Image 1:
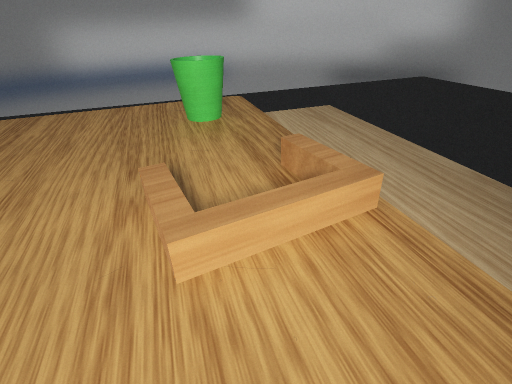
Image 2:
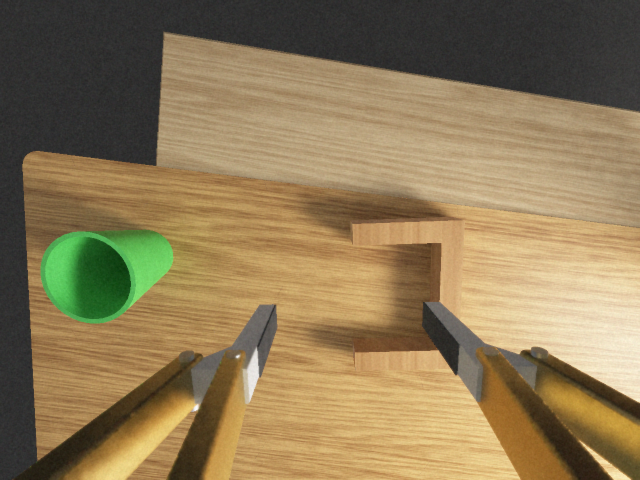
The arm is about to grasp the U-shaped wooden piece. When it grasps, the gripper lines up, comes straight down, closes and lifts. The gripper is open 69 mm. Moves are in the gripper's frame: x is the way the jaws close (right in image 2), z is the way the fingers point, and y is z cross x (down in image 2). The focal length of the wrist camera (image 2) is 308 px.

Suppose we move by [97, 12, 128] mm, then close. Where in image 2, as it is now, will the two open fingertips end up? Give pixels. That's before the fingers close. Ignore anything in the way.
[409, 266] and [488, 264]

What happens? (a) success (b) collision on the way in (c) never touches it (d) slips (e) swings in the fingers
a
